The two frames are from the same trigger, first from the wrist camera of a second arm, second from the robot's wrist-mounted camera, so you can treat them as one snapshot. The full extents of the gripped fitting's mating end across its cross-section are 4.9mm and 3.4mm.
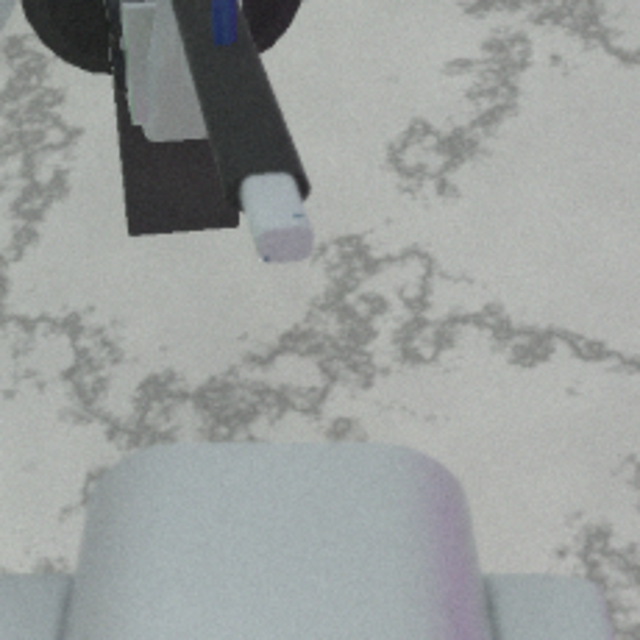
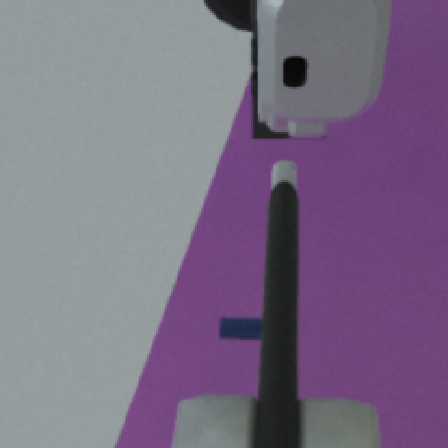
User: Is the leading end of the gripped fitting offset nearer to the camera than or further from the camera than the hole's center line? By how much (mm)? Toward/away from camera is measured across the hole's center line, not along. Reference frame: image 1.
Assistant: 3.0 mm nearer

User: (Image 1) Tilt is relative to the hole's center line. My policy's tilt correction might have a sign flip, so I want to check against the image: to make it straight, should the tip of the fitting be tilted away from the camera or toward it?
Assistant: The tip should be tilted toward the camera.

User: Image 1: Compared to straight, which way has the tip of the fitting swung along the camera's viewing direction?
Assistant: Away from the camera

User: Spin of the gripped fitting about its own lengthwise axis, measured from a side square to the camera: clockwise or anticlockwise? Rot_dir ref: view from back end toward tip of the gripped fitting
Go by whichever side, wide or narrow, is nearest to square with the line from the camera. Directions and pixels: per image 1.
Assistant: Anticlockwise

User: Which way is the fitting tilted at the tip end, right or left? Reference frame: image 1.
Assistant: Right

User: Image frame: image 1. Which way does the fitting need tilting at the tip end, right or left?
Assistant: Left
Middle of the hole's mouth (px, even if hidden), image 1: (311, 489)
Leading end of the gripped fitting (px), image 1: (285, 245)
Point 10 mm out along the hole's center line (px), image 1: (308, 407)
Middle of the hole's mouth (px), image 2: (294, 72)
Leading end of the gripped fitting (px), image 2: (284, 176)
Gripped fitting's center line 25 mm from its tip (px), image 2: (281, 273)
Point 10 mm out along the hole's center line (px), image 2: (297, 106)
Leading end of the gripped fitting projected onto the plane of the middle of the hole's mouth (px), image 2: (277, 62)
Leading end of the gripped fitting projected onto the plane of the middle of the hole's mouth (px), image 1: (287, 455)

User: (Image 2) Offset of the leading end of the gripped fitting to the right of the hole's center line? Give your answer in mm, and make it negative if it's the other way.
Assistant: -2.8

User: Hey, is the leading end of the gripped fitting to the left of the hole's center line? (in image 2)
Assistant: Yes

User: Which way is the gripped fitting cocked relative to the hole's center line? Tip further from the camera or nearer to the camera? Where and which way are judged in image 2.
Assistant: Further

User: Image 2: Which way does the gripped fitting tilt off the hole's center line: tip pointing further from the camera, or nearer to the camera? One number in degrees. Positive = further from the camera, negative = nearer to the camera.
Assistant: +10
